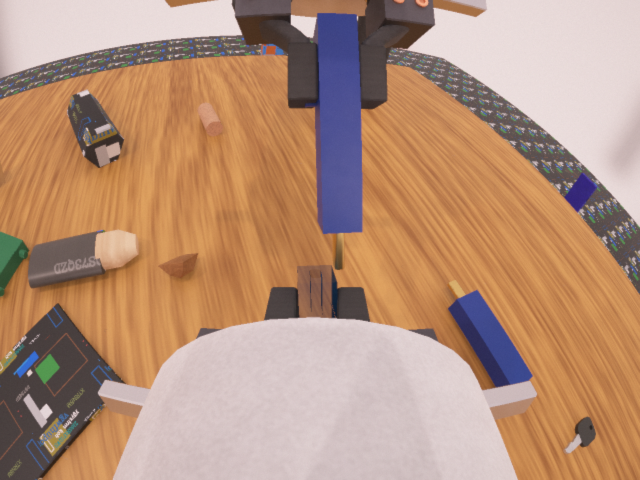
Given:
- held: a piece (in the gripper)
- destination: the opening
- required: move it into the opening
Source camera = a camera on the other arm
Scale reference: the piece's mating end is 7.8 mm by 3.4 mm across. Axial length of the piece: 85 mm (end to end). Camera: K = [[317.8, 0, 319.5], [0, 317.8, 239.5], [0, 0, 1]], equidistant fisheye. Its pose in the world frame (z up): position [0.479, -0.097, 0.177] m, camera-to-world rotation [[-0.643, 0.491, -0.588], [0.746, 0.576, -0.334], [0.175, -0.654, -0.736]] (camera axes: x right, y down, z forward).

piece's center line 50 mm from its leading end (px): (336, 121)
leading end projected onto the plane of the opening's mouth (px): (338, 269)
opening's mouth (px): (315, 273)
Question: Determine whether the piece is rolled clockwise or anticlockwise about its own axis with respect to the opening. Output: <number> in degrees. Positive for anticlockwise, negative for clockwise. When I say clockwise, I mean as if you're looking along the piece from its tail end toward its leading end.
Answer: 1
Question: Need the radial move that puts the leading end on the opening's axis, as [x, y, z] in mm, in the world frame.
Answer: [8.0, -4.0, 0.7]
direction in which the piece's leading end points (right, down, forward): [0.02, 0.97, 0.24]
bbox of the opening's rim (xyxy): [309, 269, 322, 278]
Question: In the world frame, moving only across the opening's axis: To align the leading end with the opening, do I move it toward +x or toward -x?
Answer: +x
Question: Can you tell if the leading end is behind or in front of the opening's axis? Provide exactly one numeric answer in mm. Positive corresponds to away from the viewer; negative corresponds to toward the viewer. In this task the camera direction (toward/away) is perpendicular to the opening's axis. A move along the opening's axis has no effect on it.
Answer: 4.2
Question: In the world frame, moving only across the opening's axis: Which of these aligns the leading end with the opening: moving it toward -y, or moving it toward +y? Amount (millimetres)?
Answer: -y, 4.0 mm
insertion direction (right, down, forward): [0.02, 0.97, 0.25]
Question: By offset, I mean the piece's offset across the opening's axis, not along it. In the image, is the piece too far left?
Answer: No
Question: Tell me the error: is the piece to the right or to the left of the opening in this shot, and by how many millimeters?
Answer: To the right, 7.9 millimeters
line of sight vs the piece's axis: 71°
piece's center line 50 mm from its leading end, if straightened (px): (337, 121)
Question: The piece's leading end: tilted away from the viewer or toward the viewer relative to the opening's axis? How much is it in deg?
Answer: toward, 1°
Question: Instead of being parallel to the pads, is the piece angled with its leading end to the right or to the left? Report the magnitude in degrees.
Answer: 0°
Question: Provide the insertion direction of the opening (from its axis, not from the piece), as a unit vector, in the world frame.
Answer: [0.32, 0.49, -0.82]
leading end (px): (338, 266)
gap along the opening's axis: 1.1 mm
